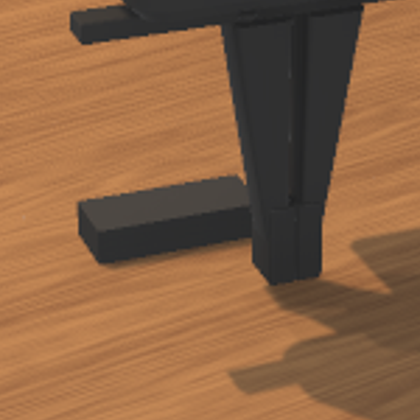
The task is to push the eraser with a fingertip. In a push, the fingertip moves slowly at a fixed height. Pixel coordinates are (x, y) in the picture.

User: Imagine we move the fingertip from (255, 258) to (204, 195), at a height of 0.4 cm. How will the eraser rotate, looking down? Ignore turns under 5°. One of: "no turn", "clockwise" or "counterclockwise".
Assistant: counterclockwise
